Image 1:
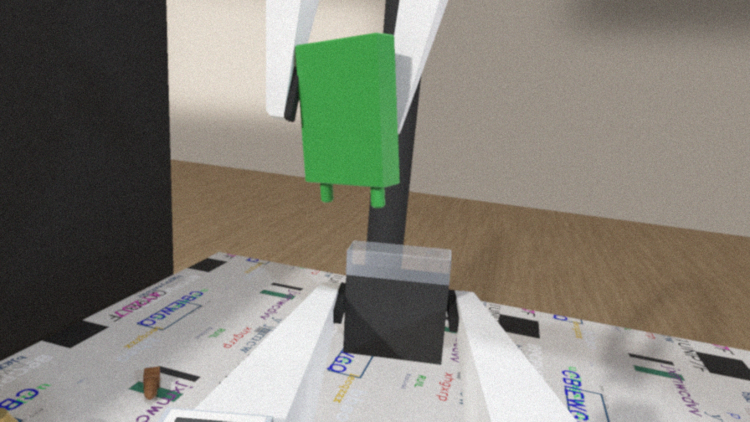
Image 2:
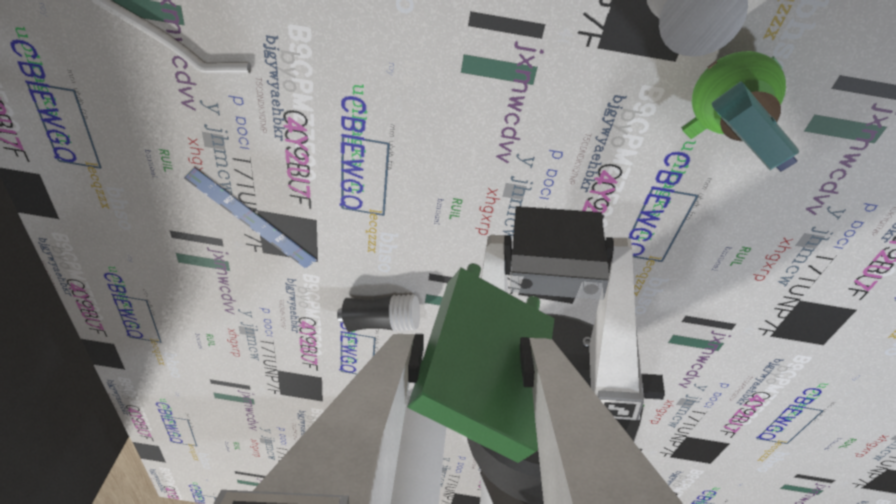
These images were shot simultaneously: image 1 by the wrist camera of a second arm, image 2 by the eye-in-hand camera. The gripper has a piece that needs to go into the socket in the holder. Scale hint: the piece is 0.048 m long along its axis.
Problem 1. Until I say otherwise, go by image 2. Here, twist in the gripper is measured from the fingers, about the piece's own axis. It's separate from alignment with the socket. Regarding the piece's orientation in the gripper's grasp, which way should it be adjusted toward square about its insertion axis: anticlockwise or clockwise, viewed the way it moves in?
Anticlockwise

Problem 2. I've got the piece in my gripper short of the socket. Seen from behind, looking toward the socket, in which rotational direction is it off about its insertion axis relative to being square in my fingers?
Clockwise

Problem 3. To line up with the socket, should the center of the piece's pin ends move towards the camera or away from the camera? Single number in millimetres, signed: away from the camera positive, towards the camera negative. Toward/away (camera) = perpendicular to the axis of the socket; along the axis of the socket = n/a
10.5

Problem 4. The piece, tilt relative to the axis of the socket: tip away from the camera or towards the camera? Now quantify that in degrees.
1° away

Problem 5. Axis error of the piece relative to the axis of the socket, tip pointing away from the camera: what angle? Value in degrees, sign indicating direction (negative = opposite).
1

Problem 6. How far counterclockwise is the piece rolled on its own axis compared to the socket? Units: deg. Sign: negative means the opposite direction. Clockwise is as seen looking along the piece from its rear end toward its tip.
-28

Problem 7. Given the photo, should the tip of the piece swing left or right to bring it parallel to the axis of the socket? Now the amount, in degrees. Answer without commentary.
6° left

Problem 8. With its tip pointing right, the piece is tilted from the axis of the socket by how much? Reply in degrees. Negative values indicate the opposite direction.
6

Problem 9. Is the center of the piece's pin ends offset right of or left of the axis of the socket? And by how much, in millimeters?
15.6 mm left

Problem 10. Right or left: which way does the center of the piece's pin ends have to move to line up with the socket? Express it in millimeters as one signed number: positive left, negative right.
-15.6
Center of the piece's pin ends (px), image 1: (351, 204)
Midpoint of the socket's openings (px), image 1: (400, 249)
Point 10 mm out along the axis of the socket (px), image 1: (402, 215)
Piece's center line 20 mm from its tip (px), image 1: (348, 138)
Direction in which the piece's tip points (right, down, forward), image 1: [0.05, 0.98, 0.21]
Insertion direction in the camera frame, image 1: [-0.05, 0.97, 0.24]
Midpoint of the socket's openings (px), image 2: (558, 286)
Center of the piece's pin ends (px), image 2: (504, 283)
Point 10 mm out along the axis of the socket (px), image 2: (558, 311)
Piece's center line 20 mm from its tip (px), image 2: (492, 336)
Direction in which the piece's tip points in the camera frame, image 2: [0.22, -0.65, 0.72]
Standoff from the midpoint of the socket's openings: 9.8 mm
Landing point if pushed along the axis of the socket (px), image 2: (506, 259)
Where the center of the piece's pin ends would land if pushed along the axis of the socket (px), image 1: (350, 234)

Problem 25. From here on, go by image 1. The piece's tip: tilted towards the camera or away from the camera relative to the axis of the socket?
Towards

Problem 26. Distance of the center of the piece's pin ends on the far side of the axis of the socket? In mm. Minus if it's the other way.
11.5

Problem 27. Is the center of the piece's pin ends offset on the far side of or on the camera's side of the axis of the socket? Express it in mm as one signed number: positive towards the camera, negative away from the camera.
-11.5
